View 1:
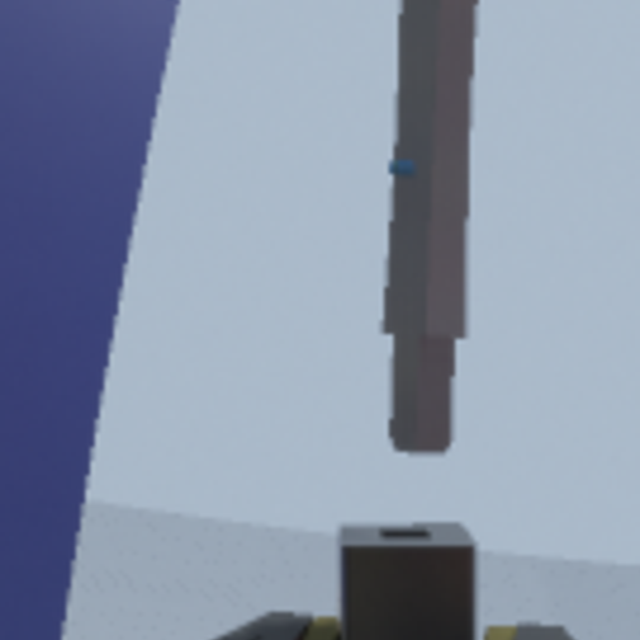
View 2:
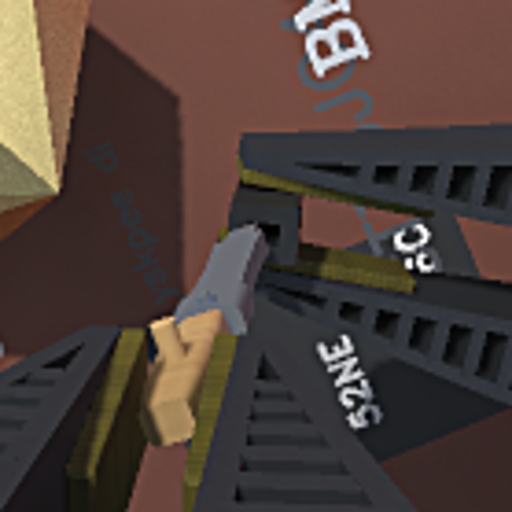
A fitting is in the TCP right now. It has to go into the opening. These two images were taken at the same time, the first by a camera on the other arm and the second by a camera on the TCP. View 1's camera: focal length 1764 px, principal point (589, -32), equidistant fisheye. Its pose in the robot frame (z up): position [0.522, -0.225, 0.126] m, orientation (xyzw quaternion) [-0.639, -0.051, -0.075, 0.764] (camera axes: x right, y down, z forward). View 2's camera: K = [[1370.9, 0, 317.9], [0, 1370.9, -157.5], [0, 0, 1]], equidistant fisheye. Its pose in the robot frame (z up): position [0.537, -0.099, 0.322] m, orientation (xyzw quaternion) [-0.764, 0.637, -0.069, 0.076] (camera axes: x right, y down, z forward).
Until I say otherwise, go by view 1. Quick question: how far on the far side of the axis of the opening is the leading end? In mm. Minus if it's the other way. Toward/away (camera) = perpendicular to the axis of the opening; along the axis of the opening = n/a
+2.3

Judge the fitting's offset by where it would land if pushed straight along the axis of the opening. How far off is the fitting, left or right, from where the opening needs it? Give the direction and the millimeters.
1.1 mm right

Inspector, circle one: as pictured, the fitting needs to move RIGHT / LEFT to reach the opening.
Left

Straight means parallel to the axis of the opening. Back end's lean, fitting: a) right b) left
a

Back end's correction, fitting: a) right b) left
b

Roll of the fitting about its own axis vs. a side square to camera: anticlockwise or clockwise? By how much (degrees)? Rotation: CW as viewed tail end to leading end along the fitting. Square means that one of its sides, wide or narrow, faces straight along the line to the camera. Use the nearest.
Can't tell exactly from this view: probably between 16° anticlockwise and 54° anticlockwise. A closer look or another angle would help.

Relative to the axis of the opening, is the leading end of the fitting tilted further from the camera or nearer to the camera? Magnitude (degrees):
nearer, 1°

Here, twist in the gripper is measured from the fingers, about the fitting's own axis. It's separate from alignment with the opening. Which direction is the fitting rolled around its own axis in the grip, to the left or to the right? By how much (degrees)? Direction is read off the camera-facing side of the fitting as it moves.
Hard to tell from this view: somewhere between 3° left and 28° right. I'd look again from closer, or from another side.

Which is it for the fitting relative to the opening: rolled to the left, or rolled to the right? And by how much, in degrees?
Can't tell exactly from this view: probably between 13° right and 43° right. I'd look again from closer, or from another side.

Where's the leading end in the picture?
(419, 452)

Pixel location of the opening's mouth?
(405, 534)

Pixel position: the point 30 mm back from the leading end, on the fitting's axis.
(435, 57)

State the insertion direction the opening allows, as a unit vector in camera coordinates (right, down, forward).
[0.00, 0.99, -0.17]

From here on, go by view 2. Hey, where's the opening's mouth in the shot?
(263, 234)

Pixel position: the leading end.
(246, 235)

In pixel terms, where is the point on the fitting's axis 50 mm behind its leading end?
(209, 325)

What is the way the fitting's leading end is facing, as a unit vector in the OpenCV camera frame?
[0.04, 0.07, 1.00]

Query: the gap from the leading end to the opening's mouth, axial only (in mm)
5.9 mm

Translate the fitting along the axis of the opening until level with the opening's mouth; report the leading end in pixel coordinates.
(249, 225)

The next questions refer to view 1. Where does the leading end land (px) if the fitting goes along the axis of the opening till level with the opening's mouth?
(420, 529)
